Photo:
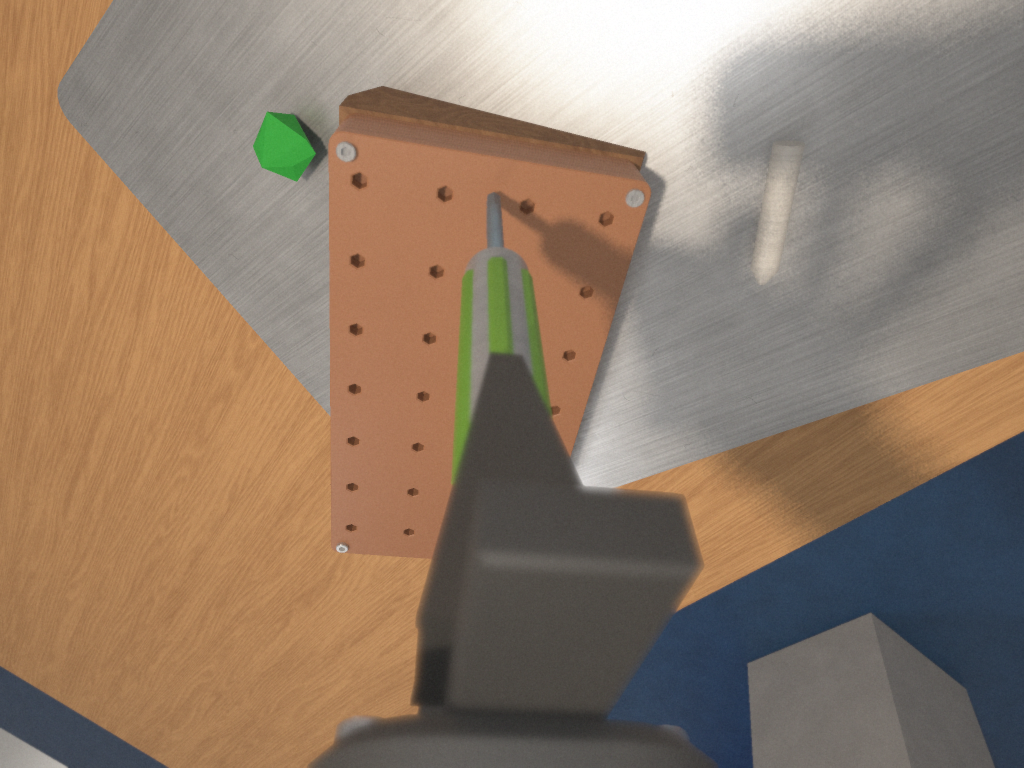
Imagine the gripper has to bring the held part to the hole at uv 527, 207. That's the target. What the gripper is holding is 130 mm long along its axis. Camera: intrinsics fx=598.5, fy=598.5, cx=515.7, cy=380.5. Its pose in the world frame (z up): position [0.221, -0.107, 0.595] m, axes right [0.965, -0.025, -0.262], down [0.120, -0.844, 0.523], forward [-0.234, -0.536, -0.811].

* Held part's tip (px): (493, 198)
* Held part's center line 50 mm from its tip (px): (496, 271)
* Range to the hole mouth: 20.6 cm
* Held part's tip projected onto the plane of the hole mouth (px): (493, 194)
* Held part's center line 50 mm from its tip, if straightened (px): (497, 266)
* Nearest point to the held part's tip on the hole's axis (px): (528, 211)

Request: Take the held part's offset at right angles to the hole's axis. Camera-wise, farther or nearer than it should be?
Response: Nearer

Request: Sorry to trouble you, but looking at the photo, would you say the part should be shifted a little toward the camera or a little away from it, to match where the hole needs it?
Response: away

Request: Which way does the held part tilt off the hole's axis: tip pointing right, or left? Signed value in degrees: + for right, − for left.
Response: 0

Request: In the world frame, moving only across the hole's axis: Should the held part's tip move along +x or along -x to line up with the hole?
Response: +x

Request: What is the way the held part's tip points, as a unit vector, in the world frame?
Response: [-0.30, 0.09, -0.95]

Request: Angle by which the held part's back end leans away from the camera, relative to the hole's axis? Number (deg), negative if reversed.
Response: 2

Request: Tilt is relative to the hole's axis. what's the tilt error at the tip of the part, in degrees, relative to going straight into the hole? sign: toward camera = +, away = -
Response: +2°

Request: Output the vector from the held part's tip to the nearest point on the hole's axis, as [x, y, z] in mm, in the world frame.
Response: [10.5, -4.7, -3.7]

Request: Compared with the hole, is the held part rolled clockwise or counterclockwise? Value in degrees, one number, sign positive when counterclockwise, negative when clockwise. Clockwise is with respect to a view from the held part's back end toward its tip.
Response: 2

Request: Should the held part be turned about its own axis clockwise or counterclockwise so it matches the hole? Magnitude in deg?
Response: Clockwise, 2 degrees

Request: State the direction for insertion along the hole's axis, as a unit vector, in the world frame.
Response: [-0.31, 0.06, -0.95]

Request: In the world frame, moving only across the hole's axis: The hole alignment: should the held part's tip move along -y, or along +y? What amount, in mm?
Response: -y, 4.7 mm
